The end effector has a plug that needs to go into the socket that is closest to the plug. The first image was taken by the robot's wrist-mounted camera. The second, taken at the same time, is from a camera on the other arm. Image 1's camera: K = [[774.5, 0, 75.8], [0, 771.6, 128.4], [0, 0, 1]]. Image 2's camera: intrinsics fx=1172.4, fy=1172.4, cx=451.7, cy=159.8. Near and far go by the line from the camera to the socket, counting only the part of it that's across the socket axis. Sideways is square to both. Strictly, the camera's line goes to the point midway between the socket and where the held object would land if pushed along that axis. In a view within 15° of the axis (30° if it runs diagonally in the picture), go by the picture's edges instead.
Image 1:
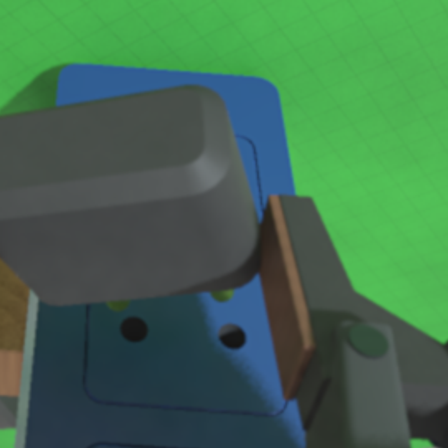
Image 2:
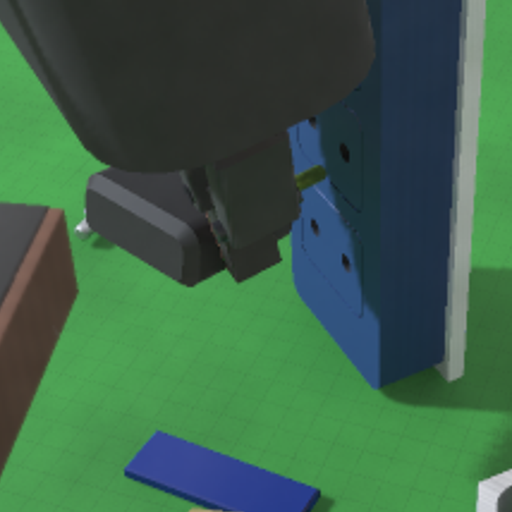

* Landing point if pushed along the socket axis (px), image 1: (160, 327)
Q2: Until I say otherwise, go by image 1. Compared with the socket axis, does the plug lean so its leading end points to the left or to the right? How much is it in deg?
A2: 18 degrees right
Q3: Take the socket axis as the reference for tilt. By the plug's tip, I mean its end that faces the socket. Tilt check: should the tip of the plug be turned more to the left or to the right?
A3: left
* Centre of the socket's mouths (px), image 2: (327, 135)
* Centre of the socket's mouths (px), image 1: (183, 332)
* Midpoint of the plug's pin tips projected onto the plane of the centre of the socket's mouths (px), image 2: (335, 145)
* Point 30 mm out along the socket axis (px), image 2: (223, 166)
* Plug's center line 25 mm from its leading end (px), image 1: (134, 237)
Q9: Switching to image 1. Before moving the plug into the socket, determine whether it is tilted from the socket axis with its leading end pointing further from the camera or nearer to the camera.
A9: Further
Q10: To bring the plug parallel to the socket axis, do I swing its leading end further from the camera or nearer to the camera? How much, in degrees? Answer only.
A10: 14 degrees nearer
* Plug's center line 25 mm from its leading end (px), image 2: (223, 190)
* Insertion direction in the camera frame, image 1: [-0.06, 0.65, 0.75]
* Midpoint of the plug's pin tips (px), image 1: (170, 296)
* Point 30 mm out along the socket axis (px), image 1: (212, 249)
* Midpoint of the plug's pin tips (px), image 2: (293, 158)
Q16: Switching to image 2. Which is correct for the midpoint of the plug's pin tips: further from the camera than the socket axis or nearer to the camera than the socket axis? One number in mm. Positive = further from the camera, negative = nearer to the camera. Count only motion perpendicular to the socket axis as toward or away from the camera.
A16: -3
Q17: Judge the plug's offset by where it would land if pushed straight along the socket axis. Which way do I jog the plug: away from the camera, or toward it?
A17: away
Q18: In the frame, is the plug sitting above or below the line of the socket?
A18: Below
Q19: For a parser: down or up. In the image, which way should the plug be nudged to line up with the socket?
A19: up
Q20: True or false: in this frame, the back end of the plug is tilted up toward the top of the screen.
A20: False
